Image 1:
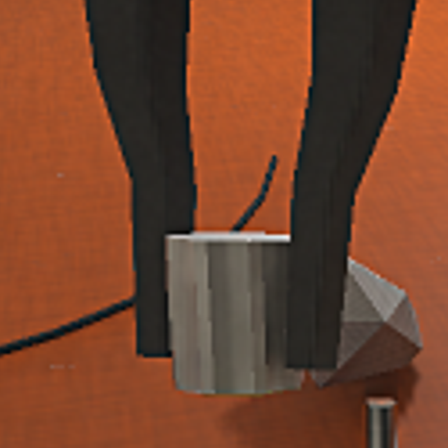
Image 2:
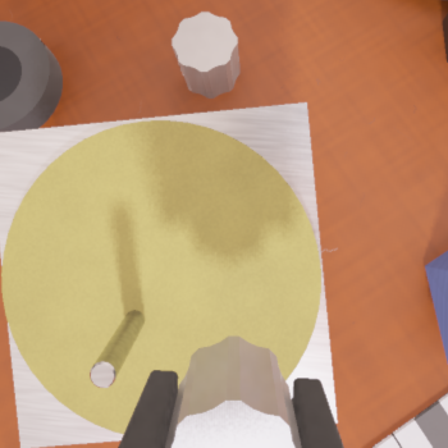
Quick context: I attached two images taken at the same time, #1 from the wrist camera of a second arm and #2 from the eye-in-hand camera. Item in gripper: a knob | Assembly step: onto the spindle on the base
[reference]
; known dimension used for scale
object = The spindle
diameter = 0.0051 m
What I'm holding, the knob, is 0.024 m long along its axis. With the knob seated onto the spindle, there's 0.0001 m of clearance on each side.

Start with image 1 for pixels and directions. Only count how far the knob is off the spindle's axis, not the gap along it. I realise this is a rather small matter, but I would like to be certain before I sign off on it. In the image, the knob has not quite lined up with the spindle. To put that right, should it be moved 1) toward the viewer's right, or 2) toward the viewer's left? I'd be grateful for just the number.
1
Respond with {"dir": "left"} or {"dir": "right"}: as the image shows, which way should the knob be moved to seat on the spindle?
{"dir": "right"}
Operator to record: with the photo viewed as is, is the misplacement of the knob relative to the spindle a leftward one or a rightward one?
Leftward
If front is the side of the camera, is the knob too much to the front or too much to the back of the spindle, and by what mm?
Too much to the back, 12 mm.
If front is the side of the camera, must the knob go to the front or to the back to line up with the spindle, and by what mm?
To the front, 12 mm.
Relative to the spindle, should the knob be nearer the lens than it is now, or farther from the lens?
Nearer
